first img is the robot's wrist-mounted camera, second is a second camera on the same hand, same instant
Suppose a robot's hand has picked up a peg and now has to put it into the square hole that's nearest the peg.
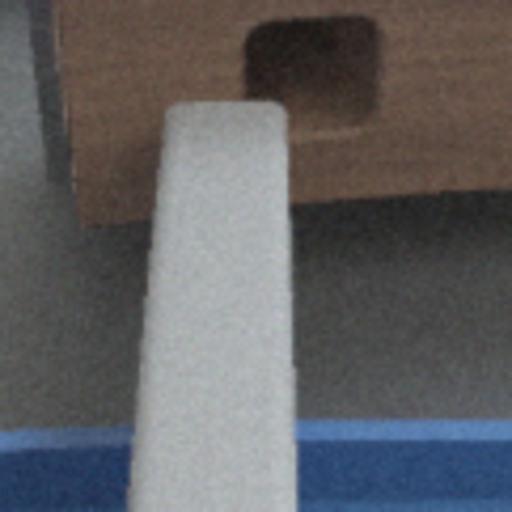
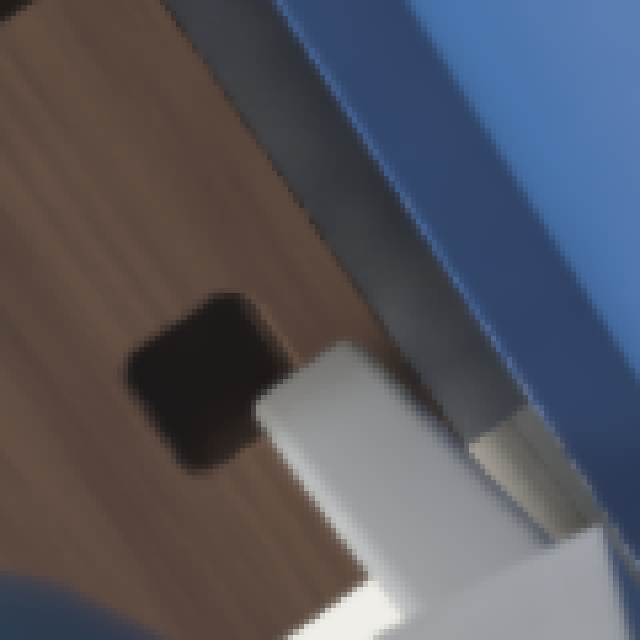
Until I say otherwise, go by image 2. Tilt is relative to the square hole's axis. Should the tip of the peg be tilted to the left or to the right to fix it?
The tip should be tilted to the right.
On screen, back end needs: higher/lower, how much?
Higher, 9°
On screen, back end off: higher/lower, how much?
Lower, 9°
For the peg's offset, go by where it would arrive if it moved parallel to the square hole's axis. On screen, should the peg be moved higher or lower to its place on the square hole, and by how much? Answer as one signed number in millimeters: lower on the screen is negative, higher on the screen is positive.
+4 mm
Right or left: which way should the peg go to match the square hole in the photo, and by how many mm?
Left, 10 mm
